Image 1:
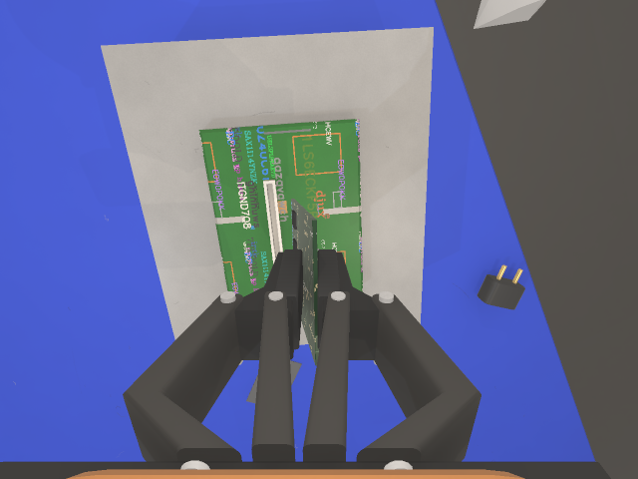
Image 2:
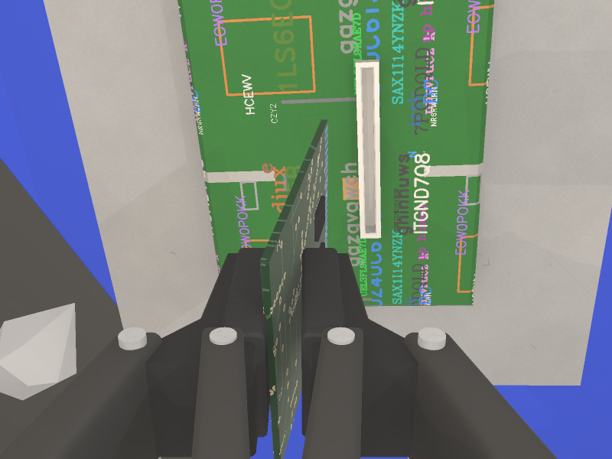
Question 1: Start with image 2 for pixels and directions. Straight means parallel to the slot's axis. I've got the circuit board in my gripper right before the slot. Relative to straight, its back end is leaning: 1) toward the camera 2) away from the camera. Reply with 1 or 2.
2

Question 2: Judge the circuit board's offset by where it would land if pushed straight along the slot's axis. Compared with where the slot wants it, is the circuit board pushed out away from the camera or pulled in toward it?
Pushed out

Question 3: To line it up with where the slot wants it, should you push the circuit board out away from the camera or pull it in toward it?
Pull in

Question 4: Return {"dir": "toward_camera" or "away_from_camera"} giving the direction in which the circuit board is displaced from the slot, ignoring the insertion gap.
{"dir": "away_from_camera"}

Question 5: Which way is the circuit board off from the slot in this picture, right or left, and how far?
Left, 12 mm

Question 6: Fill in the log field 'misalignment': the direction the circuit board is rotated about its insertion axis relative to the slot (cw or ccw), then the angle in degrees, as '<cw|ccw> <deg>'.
cw 3.6

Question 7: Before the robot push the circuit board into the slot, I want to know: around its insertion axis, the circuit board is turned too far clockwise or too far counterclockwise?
Too far clockwise

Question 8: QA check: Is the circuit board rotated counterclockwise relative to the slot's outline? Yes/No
No

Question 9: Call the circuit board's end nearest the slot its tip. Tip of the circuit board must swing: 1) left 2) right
1

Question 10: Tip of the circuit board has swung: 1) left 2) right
2

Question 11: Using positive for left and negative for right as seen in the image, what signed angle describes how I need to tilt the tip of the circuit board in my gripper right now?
6.6°
